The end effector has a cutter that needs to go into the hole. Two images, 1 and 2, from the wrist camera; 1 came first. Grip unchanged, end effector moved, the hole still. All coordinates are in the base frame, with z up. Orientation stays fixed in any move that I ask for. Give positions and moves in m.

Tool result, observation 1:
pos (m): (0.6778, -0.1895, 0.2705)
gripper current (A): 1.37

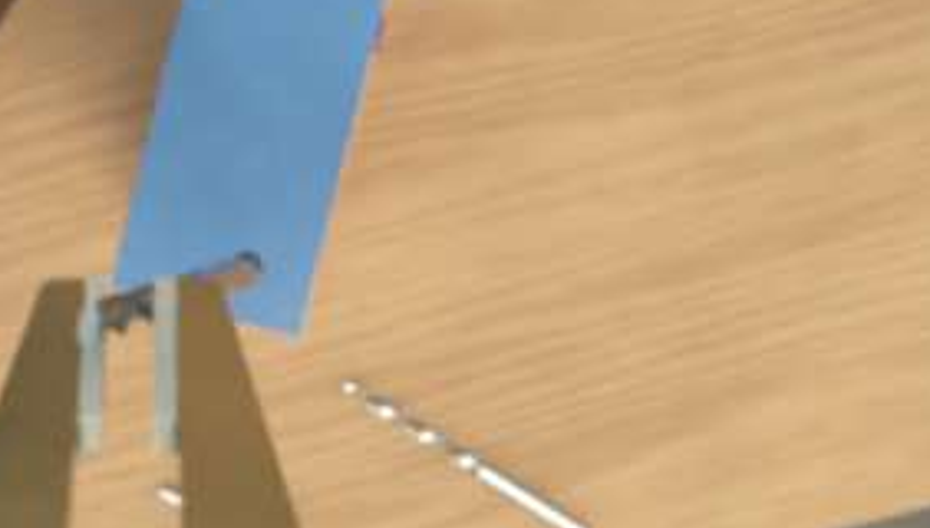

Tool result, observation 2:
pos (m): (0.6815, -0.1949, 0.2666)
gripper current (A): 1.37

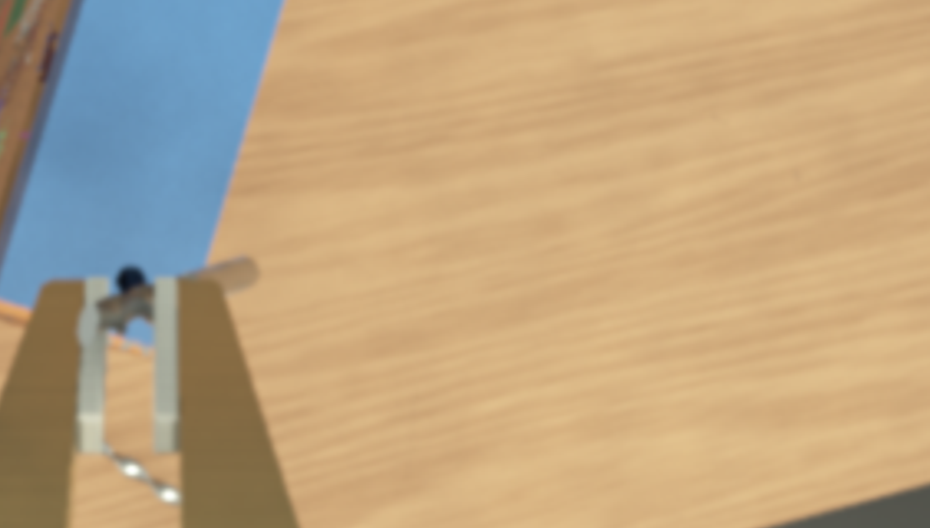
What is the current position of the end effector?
(0.6815, -0.1949, 0.2666)
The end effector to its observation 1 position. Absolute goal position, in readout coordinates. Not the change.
(0.6778, -0.1895, 0.2705)
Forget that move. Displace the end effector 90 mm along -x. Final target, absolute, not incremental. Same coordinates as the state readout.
(0.5915, -0.1949, 0.2666)
